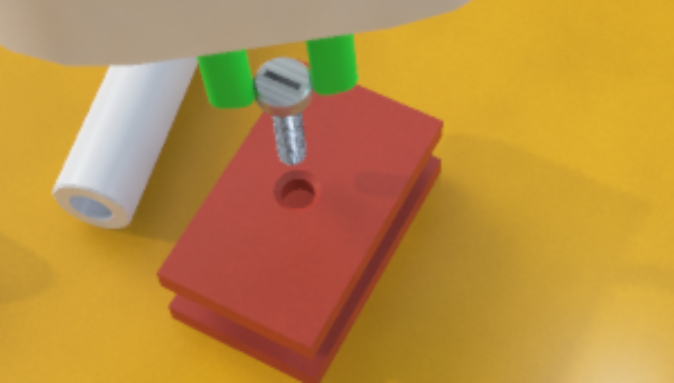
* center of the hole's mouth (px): [297, 190]
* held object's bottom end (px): [292, 153]
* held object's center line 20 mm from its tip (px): [283, 89]
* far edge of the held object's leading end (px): [290, 141]
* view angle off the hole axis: 29.6 deg
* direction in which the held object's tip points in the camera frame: [0.03, 0.49, 0.87]
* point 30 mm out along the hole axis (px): [285, 96]
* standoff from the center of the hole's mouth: 6.0 mm
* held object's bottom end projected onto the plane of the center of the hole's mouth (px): [294, 171]
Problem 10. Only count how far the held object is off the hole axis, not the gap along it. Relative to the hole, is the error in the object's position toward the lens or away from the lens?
Away from the lens
